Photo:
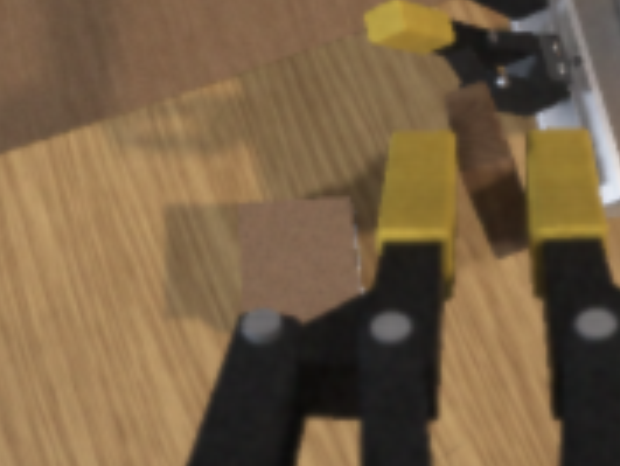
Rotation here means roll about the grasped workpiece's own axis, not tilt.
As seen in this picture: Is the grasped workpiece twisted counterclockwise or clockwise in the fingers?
Counterclockwise

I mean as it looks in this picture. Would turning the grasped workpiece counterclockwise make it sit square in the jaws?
No

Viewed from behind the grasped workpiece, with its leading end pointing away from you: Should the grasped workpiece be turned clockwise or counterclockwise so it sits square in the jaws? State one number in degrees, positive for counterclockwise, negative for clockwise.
-17
